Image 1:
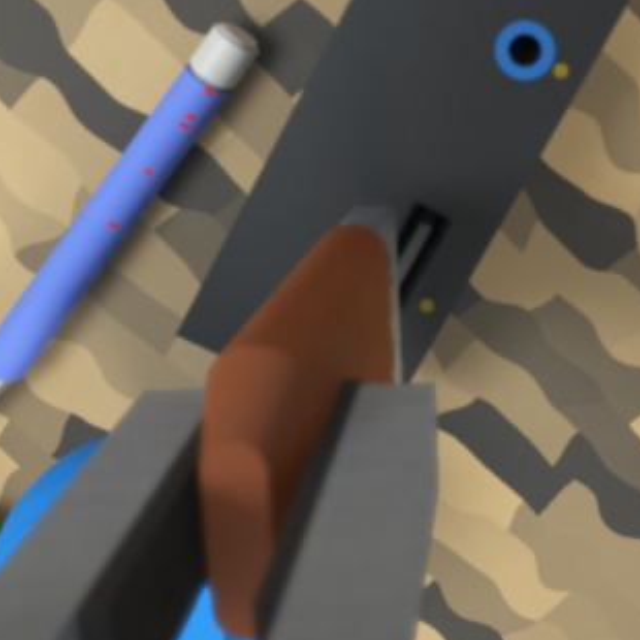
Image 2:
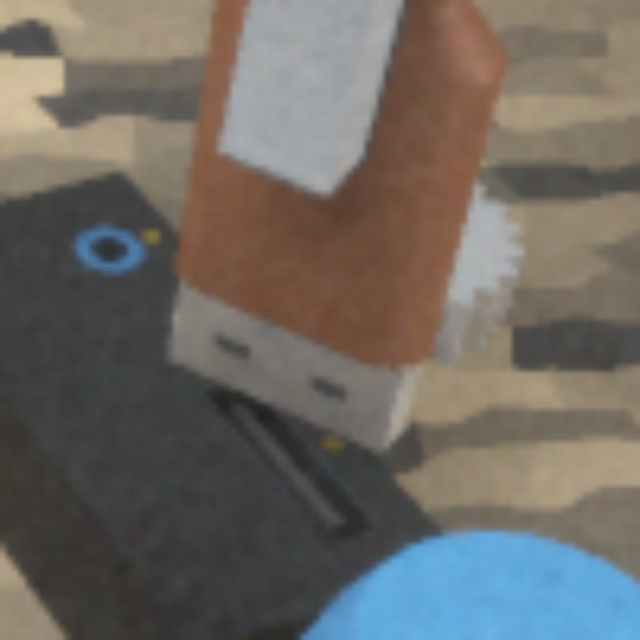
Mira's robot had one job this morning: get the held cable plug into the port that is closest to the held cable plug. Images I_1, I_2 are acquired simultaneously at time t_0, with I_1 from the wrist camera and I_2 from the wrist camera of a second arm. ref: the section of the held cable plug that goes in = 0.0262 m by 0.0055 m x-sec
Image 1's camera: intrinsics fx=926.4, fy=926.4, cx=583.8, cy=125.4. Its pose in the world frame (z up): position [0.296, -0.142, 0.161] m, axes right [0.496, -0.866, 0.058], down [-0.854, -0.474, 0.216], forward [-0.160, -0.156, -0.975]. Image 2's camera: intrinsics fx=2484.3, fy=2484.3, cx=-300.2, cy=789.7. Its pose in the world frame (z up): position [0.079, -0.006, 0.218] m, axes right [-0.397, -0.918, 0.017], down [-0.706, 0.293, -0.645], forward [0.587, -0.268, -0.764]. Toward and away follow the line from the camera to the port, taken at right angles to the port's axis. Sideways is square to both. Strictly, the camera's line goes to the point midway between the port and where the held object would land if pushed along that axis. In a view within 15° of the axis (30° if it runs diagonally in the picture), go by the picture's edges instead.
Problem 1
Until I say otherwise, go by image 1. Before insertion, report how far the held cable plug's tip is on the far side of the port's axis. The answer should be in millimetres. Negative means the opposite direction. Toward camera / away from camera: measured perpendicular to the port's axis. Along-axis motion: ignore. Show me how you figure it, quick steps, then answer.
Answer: Image 1: leading end at (378, 297), port at (392, 287)
Image 2: leading end at (284, 392), port at (287, 458)
Let g be the gap along the axis, d the offset away from image 1's camera, and s the offset to the right in image 1
s ≈ -1.2 mm
In image 1 it looks 1.9 mm out along the axis: 0.4 g + 0.92 d + 0.01 s = 1.9
In image 2 it looks 6.8 mm out along the axis: 0.76 g - 0.42 d + 0.49 s = 6.8
Solving: g = 8.8 mm, d = -1.7 mm
Answer: -1.7

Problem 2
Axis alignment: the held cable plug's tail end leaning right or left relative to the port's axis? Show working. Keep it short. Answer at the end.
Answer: Leading end at (378, 297)
50 mm back along its center line: (250, 523)
If it were straight, that would be at (284, 534)
The difference has a component of 35.7 px left
At about 12.12 px/mm, that's 35.7 / 12.12 = 2.9 mm
Its tail end leans asin(2.9 / 50) = 3° that way, so its leading end points right
Answer: Left

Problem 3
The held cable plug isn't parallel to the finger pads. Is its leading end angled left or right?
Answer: Right

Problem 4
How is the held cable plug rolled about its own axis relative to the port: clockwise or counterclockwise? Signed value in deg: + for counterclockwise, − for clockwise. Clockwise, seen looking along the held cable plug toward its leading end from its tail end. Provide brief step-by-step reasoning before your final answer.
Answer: Across its leading end, its midline runs from (358, 297) to (398, 297)
Matched to the port, that would run from (361, 288) to (396, 307)
So it's rolled about 30° counterclockwise
Answer: +30
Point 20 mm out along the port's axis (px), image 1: (369, 348)
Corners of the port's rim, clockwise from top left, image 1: (416, 201), (453, 220), (368, 369), (332, 352)
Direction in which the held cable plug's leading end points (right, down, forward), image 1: [0.00, -0.19, 0.98]
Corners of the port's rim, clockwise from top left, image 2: (202, 391), (247, 379), (376, 529), (330, 543)
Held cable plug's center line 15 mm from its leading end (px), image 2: (306, 284)
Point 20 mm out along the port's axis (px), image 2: (325, 315)
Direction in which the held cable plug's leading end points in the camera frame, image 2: [0.03, 0.62, 0.78]
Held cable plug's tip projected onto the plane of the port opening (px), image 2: (269, 453)
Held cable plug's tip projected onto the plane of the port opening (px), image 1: (388, 274)

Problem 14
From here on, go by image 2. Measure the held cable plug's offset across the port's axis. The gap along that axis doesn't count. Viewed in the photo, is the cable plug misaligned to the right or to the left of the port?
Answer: Left

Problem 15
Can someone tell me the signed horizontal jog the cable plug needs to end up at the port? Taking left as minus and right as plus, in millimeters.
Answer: +2.1 mm

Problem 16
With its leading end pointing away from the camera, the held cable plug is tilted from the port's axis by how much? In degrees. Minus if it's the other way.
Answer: +3

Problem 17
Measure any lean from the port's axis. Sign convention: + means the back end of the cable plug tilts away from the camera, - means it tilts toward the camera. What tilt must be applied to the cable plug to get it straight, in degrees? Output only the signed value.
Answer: +3
